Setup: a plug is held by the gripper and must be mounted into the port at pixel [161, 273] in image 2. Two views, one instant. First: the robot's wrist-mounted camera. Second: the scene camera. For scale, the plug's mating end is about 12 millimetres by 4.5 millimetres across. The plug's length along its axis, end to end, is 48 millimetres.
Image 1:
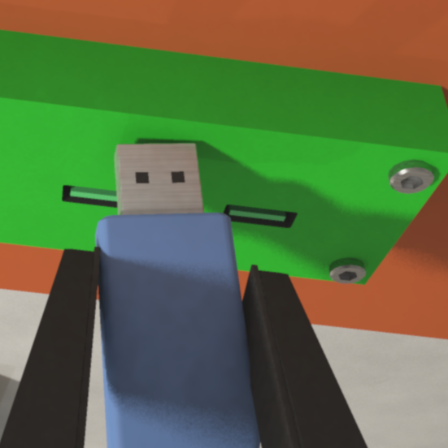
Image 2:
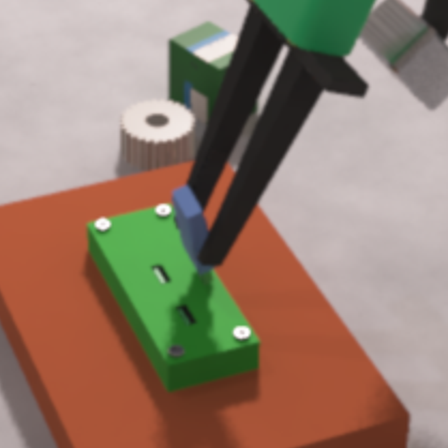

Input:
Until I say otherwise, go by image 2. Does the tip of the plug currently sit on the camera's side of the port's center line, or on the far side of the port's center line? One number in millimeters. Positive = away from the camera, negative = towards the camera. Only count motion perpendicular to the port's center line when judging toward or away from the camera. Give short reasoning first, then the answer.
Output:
Image 2: tip at [203, 273], port at [161, 273]
Image 1: tip at [154, 149], port at [98, 197]
Let g be the gap along the axis, d the offset away from image 2's camera, and s the offset to the right in image 2
s ≈ 17.6 mm
In image 2 it looks 0.5 mm out along the axis: 0.77 g + 0.64 d - 0.01 s = 0.5
In image 1 it looks 7.6 mm across the axis (right is positive): -0.92 d + 0.4 s = 7.6
Solving: g = 1.4 mm, d = -0.6 mm
=> -0.6
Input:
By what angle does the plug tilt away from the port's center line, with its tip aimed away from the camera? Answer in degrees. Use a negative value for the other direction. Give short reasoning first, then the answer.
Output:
If it were straight, the plug would be seen about 50° from end-on
It's seen about 37° from end-on
Its tail end leans 50 - 37 = 13° towards the camera, so its tip points away from the camera
=> 13
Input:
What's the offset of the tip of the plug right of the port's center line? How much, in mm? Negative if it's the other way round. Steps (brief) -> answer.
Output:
Tip at [203, 273], port at [161, 273]
Gap along the axis ≈ 1.5 mm
Pushed straight in, it lands at [203, 275]
Its miss has a component of 41.8 px right
Scale that way ≈ 2.38 px/mm
Offset = 41.8 / 2.38 = 17.6 mm
=> 17.6
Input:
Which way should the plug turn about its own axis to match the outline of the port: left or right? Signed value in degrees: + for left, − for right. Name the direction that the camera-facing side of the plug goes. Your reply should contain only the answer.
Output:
0
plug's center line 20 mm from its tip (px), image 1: [166, 276]
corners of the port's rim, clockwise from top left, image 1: [62, 184], [136, 193], [132, 209], [61, 201]
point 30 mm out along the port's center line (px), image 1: [80, 364]
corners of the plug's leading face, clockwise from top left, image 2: [192, 265], [202, 260], [213, 281], [204, 285]
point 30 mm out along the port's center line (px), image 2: [161, 217]
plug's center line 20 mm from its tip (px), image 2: [196, 244]
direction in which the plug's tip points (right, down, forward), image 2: [0.18, 0.67, 0.72]
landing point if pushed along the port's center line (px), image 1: [154, 141]
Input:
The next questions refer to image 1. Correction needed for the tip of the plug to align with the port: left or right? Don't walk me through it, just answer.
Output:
left
